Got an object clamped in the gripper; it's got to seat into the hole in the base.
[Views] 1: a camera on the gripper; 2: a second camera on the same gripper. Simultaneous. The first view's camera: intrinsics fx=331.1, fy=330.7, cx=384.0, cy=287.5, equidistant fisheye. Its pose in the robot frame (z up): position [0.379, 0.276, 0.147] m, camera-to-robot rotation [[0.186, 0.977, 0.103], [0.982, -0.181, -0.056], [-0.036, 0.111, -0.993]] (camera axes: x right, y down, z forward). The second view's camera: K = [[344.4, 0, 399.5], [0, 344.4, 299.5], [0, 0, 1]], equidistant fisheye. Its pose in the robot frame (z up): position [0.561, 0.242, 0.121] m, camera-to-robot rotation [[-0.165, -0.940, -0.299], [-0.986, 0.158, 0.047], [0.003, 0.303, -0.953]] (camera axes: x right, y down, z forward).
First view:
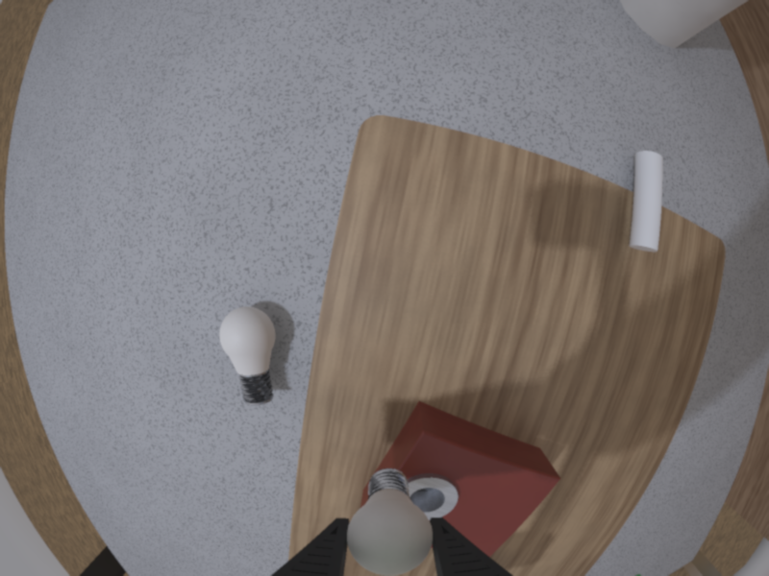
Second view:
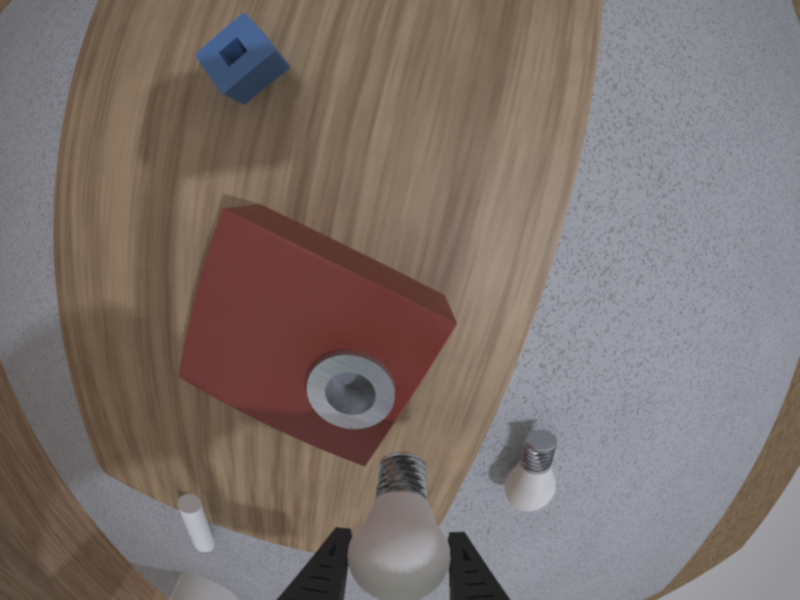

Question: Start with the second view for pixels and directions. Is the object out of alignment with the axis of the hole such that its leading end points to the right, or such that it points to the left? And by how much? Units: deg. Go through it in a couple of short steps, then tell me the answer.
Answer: Leading end at [402, 465]
30 mm back along its center line: [399, 540]
If it were straight, that would be at [403, 535]
The difference has a component of 2.8 px to the left
At about 3.47 px/mm, that's 2.8 / 3.47 = 0.8 mm
Its tail end leans asin(0.8 / 30) = 2° that way, so its leading end points to the right
=> 2° right
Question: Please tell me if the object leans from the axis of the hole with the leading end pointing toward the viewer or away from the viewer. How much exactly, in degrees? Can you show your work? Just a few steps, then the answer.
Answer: If it were straight, the object would be seen about 45° from end-on
It's seen about 52° from end-on
Its tail end leans 52 - 45 = 7° away from the viewer, so its leading end points toward the viewer
=> 7° toward
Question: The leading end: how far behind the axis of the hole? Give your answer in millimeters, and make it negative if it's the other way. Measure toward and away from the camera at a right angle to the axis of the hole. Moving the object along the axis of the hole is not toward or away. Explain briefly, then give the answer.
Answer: The second view: leading end at [402, 465], hole at [350, 394]
The first view: leading end at [388, 483], hole at [426, 500]
Let g be the gap along the axis, d the offset away from the second view's camera, and s the offset to the right in the second view
s ≈ 20.3 mm
In the second view it looks 21.0 mm out along the axis: 0.56 g + 0.82 d - 0.12 s = 21.0
In the first view it looks -9.5 mm out along the axis: 0.69 g - 0.71 d - 0.15 s = -9.5
Solving: g = 11.8 mm, d = 20.5 mm
=> 20.5
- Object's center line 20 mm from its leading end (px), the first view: [389, 510]
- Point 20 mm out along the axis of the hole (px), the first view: [429, 528]
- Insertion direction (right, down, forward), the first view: [0.04, -0.11, 0.99]
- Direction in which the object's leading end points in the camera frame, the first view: [0.00, 0.00, 1.00]
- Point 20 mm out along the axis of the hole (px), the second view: [342, 430]
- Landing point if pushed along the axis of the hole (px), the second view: [402, 443]
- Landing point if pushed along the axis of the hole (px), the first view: [389, 467]
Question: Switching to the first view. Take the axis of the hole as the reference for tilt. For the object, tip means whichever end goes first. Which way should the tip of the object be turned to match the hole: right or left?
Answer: Right
